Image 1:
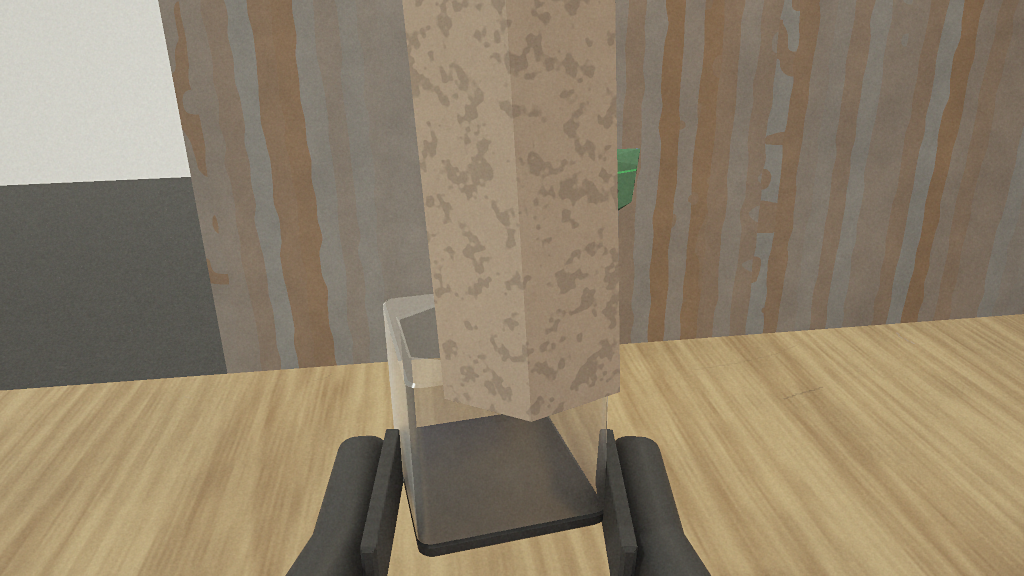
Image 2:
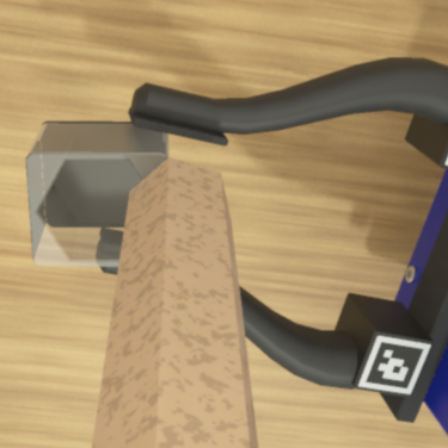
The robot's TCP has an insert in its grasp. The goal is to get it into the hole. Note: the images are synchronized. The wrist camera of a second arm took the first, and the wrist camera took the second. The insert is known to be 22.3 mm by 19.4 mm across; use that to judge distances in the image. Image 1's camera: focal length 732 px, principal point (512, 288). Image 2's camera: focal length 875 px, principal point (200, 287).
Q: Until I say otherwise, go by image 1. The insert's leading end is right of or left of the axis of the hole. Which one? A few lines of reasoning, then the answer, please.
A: Tip at (532, 372), hole at (485, 325)
Gap along the axis ≈ 0.9 mm
Pushed straight in, it lands at (532, 379)
Its miss has a component of 44.7 px right
Scale that way ≈ 7.81 px/mm
Offset = 44.7 / 7.81 = 5.7 mm
=> right

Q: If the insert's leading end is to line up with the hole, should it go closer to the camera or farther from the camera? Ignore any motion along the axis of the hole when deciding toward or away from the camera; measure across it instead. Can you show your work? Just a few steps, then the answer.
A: Image 1: tip at (532, 372), hole at (485, 325)
Image 2: tip at (181, 206), hole at (99, 212)
Let g be the gap along the axis, d the offset away from image 1's camera, and s the offset to the right in image 1
s ≈ 5.7 mm
In image 1 it looks -5.7 mm out along the axis: 0.92 g + 0.4 d - 0.01 s = -5.7
In image 2 it looks 16.5 mm across the axis (right is positive): -1.0 d + 0.03 s = 16.5
Solving: g = 1.0 mm, d = -16.3 mm
=> farther

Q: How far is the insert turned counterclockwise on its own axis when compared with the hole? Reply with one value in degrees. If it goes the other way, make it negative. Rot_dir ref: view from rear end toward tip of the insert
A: -17

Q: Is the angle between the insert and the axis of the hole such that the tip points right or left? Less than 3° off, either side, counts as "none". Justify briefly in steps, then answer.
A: Tip at (532, 372)
30 mm back along its center line: (516, 111)
If it were straight, that would be at (528, 111)
The difference has a component of 11.7 px left
At about 9.71 px/mm, that's 11.7 / 9.71 = 1.2 mm
Its rear end leans asin(1.2 / 30) = 2° that way, so its tip points right
=> none

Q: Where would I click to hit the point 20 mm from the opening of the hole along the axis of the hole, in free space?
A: (480, 182)

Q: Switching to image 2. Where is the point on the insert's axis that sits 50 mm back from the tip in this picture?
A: (180, 327)

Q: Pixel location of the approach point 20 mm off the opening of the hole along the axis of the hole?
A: (91, 249)

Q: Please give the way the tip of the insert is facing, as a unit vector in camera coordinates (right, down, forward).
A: [-0.02, -0.47, 0.88]

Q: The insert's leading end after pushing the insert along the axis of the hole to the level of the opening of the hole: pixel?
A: (181, 205)

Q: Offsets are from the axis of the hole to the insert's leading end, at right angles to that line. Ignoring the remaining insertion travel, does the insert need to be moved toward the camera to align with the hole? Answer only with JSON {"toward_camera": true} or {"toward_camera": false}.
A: {"toward_camera": false}

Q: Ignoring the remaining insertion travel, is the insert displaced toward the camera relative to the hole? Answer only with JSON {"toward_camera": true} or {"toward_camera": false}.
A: {"toward_camera": true}
